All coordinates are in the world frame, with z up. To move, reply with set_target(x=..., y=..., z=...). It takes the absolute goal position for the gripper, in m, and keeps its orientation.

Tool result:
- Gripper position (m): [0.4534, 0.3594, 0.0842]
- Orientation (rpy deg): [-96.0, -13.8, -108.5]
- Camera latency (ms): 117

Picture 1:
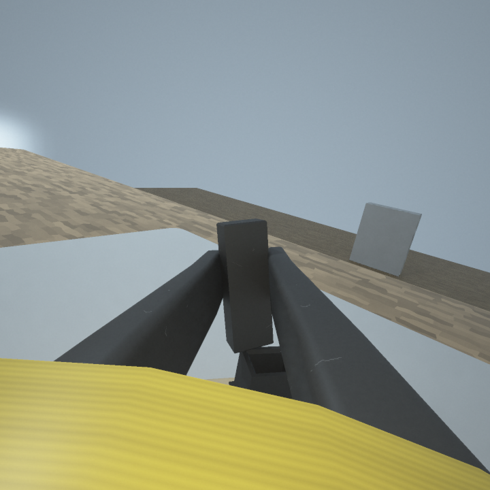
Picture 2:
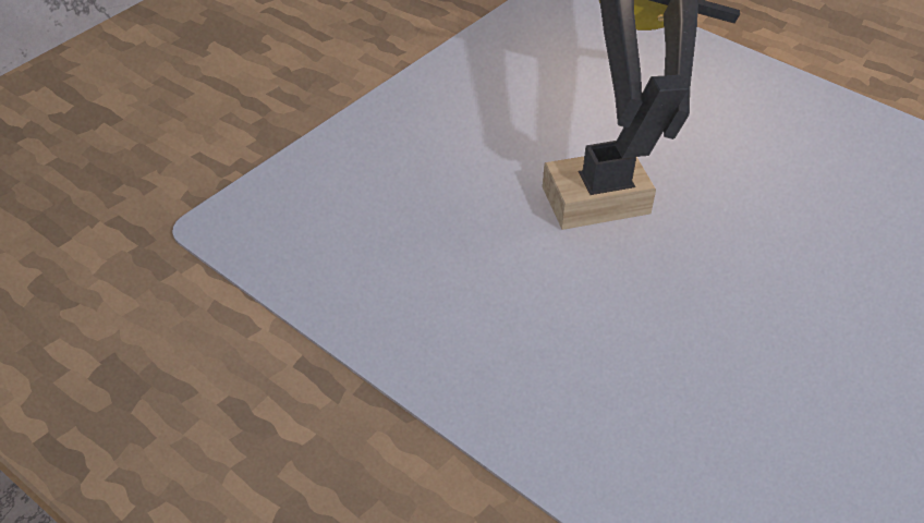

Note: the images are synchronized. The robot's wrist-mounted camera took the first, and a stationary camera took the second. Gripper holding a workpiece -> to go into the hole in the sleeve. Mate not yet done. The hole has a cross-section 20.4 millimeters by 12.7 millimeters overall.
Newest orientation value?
[-96.0, -13.8, -108.5]
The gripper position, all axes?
[0.4534, 0.3594, 0.0842]
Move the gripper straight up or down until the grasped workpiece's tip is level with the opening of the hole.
set_target(x=0.4534, y=0.3594, z=0.0797)
